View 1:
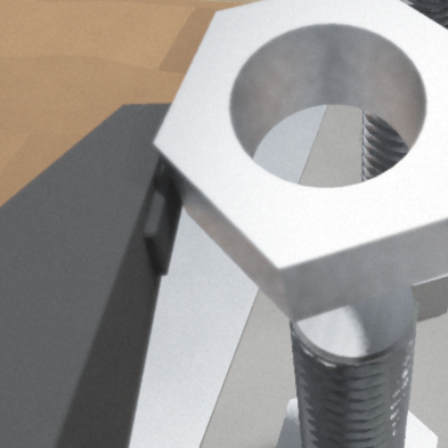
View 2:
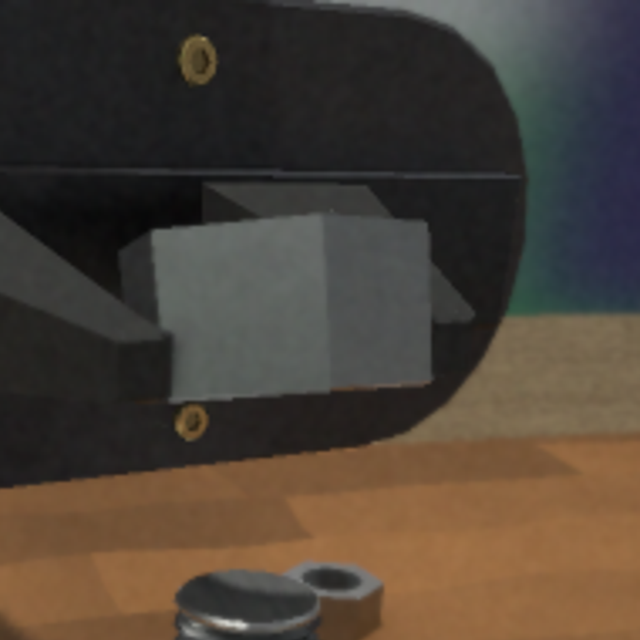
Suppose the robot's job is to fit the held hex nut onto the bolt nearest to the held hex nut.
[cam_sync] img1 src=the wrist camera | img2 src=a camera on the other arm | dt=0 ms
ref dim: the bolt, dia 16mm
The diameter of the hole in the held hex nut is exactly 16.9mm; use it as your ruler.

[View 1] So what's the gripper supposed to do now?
Swing the held hex nut's back end 15 degrees away from the camera, pivoting on its leading end. Move the held hex nut 2.0 mm right and 0.6 mm towards the camera. Then slide it straight on.
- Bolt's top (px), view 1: (352, 296)
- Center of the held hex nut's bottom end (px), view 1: (332, 173)
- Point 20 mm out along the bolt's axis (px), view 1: (352, 180)
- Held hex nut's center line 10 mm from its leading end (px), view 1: (329, 120)
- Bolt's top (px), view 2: (248, 595)
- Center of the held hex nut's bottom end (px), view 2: (279, 394)
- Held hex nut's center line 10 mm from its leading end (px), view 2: (272, 280)
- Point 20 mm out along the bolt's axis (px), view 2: (258, 398)
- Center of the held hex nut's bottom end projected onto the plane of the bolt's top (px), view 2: (268, 594)
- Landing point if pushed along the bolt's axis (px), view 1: (335, 292)
